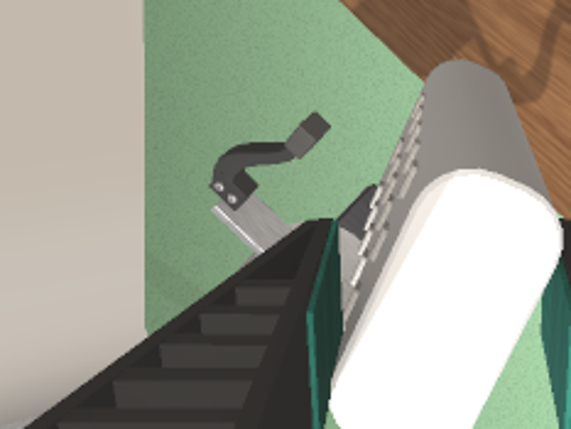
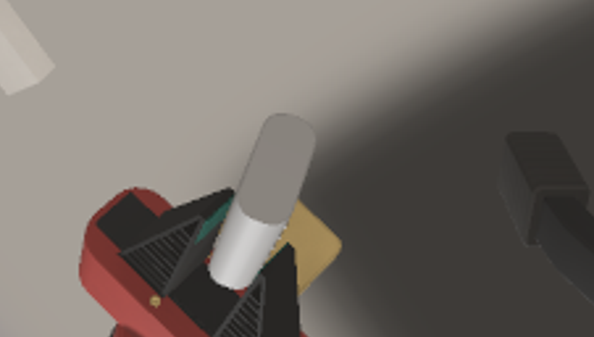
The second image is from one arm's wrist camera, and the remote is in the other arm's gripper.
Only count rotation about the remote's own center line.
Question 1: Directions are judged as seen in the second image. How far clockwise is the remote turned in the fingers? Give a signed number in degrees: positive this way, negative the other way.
-24.4

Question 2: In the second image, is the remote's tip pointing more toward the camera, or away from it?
toward
